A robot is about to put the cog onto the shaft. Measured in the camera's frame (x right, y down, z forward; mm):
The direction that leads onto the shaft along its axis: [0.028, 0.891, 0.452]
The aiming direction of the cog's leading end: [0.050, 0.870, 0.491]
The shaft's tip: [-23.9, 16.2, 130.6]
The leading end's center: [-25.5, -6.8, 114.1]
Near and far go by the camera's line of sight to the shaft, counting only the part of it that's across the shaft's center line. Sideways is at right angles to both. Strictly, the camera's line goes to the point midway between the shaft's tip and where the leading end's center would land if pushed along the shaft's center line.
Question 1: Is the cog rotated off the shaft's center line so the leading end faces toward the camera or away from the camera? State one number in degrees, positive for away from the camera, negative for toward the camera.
2.2

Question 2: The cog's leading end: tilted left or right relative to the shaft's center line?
Right

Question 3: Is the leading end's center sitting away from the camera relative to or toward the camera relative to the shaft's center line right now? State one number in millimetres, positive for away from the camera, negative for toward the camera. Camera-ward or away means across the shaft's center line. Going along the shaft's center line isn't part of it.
-4

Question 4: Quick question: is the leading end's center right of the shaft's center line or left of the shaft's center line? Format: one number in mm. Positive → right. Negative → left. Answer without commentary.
-2
